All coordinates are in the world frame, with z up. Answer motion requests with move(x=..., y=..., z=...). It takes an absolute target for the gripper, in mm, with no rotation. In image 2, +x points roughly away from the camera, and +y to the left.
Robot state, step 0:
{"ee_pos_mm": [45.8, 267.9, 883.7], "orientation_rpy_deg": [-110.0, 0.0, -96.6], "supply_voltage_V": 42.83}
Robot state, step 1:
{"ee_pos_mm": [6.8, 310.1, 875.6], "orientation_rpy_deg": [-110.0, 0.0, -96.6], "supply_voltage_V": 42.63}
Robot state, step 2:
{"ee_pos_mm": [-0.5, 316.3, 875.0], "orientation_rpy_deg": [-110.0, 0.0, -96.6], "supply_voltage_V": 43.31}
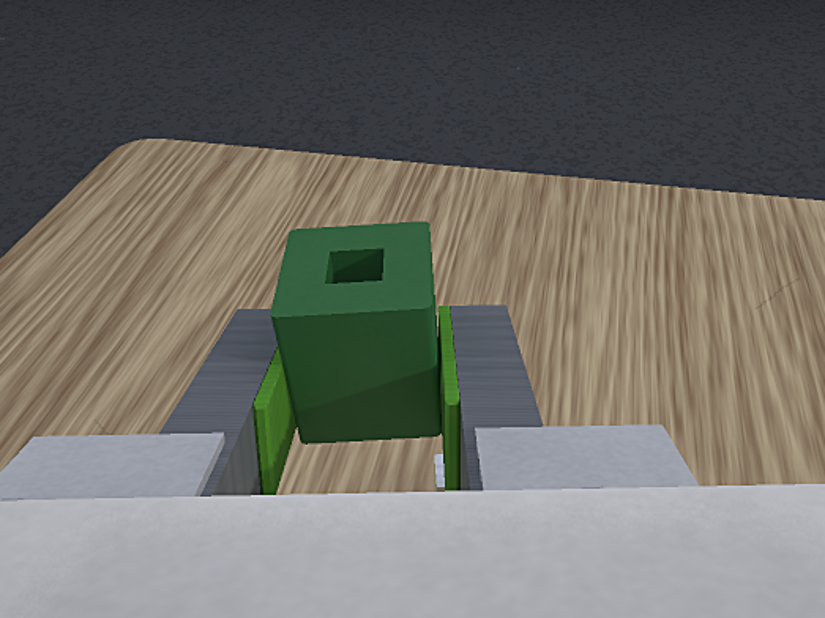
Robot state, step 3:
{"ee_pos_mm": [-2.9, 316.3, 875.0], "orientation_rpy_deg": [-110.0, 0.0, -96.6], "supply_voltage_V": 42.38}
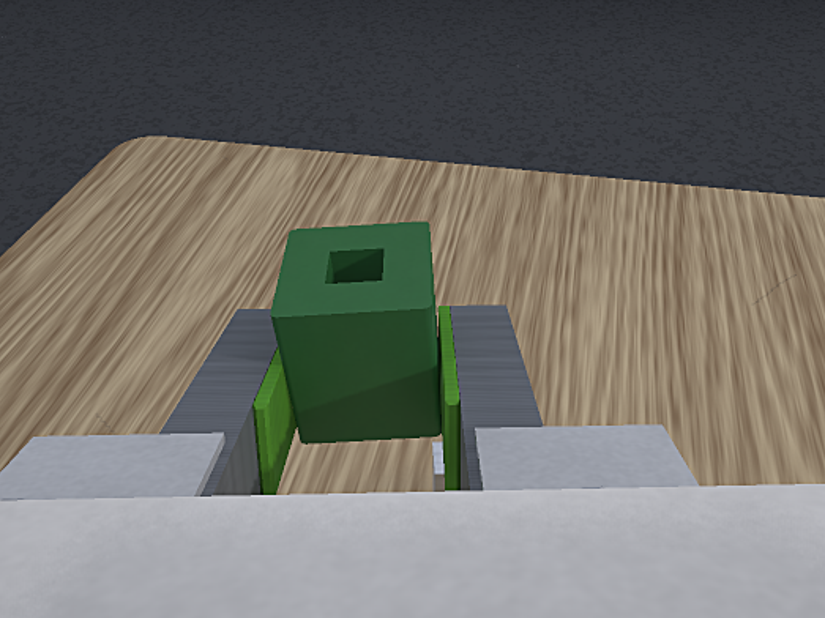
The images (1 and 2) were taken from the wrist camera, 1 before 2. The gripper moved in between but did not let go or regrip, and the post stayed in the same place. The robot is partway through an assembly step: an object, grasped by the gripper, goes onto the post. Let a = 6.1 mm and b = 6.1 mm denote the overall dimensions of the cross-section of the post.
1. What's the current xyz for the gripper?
[-2.9, 316.3, 875.0]
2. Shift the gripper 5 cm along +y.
move(x=-2.9, y=366.3, z=875.0)
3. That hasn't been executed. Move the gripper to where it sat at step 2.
move(x=-0.5, y=316.3, z=875.0)
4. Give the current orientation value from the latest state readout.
[-110.0, 0.0, -96.6]
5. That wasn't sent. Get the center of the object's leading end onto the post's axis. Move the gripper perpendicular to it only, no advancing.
move(x=-1.2, y=305.0, z=875.0)
